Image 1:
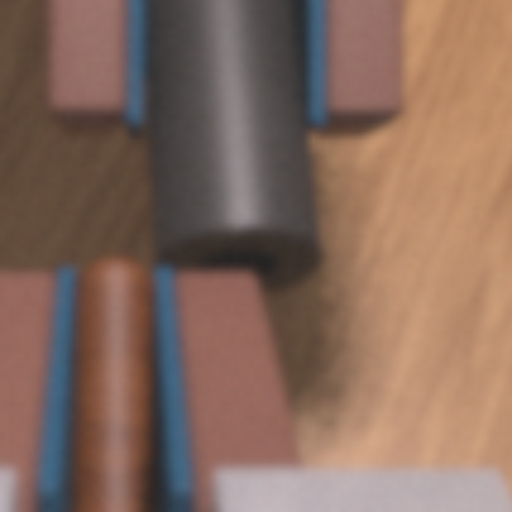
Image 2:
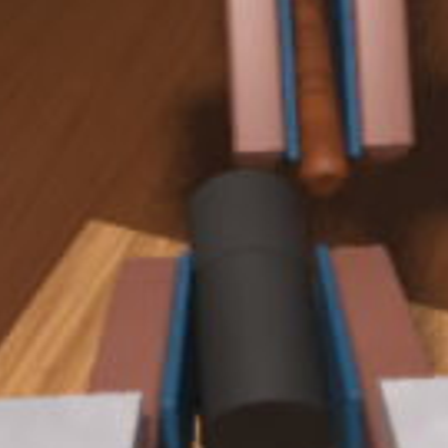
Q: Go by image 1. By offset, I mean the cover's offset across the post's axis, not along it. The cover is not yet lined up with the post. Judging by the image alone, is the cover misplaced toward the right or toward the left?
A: Toward the right
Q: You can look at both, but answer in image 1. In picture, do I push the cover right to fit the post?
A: No
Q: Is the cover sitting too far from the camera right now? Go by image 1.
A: Yes
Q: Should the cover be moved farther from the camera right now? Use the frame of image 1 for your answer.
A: No
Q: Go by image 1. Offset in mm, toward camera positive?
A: -3.8 mm
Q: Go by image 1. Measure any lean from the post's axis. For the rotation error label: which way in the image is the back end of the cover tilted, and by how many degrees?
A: Left, 2°
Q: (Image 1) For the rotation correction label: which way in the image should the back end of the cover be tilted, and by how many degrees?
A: Right, 2°
